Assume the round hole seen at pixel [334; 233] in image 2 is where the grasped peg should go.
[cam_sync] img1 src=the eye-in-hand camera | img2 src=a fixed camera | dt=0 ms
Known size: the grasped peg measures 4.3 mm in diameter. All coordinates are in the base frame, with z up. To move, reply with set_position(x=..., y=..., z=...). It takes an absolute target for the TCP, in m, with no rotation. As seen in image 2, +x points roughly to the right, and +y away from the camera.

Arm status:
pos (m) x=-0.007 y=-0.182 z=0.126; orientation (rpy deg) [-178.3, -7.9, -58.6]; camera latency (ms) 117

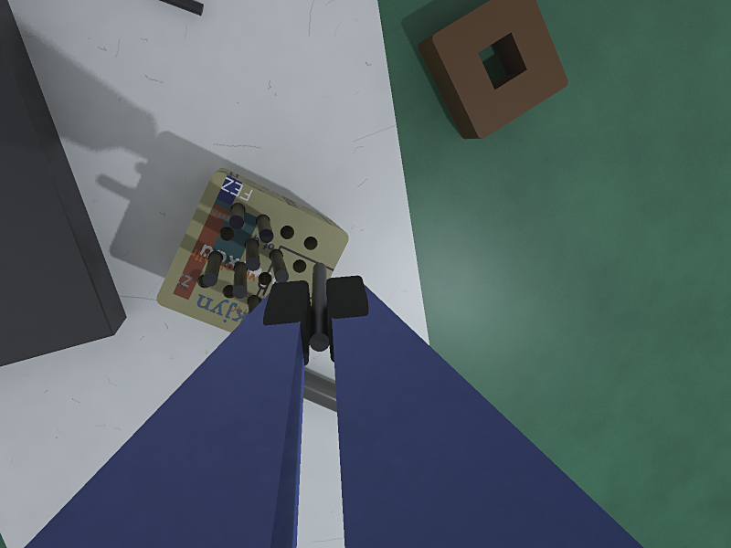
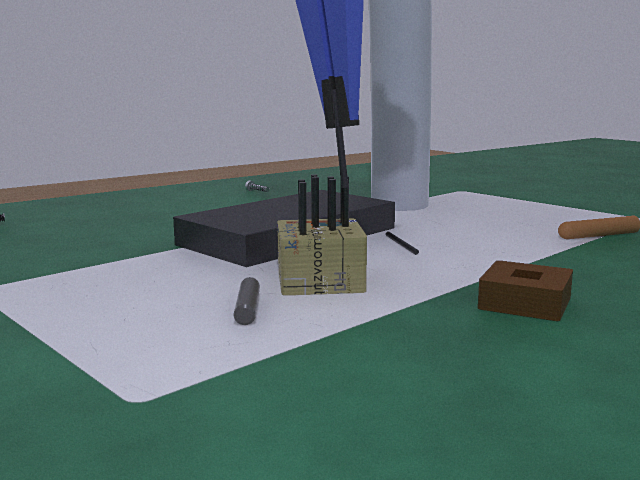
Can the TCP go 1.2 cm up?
set_position(x=-0.007, y=-0.182, z=0.138)
